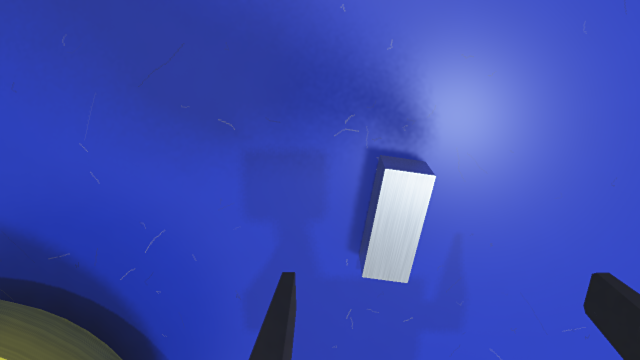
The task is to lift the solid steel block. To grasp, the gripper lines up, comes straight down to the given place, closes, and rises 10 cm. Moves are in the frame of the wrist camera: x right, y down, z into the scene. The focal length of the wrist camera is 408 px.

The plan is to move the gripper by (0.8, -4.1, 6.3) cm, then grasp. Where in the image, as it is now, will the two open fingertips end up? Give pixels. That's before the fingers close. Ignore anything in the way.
(323, 150) and (505, 150)

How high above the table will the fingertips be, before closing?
1.2 cm

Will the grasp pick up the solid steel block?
No.
